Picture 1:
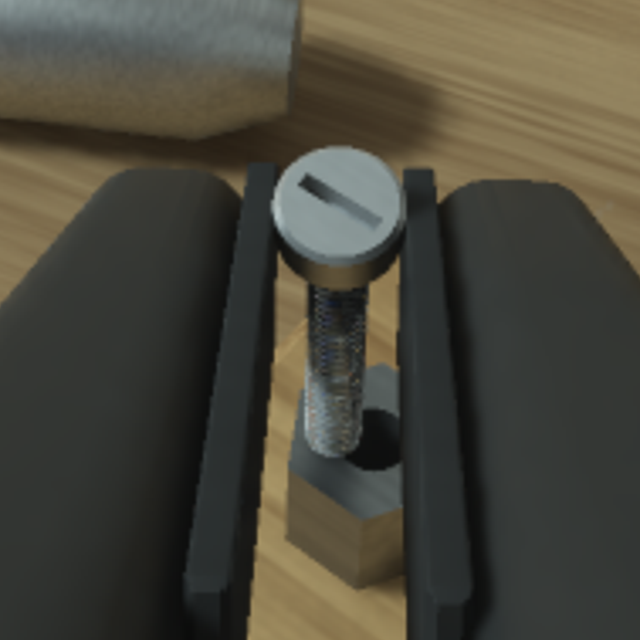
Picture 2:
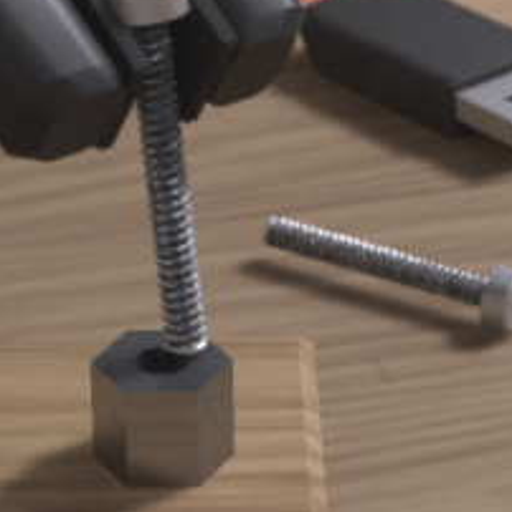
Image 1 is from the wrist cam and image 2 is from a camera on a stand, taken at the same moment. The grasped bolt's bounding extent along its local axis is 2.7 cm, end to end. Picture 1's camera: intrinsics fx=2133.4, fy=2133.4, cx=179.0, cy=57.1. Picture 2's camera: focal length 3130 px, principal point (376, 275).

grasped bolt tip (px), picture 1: (333, 432)
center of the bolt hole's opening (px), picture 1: (373, 439)
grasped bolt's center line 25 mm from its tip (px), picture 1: (339, 220)
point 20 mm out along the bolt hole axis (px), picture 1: (391, 213)
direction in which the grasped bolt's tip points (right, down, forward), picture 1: [0.05, 0.52, 0.85]
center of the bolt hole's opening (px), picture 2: (161, 360)
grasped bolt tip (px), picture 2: (187, 346)
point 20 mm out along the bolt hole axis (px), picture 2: (154, 99)
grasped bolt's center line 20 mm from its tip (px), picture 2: (153, 71)
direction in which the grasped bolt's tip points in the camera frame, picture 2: [0.09, 0.93, 0.35]
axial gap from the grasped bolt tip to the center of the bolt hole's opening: 0.0004 m
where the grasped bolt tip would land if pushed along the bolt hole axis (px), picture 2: (187, 351)
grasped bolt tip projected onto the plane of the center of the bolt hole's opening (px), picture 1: (333, 436)

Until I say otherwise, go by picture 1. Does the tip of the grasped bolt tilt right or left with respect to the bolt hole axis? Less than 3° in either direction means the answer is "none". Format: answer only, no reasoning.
none

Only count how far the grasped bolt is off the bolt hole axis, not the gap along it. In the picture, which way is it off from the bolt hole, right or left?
left

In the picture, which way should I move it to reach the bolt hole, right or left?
right

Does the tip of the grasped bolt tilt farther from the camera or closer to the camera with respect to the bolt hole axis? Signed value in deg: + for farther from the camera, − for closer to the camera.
10

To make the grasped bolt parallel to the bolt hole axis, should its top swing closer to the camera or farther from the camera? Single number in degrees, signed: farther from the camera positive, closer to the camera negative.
10
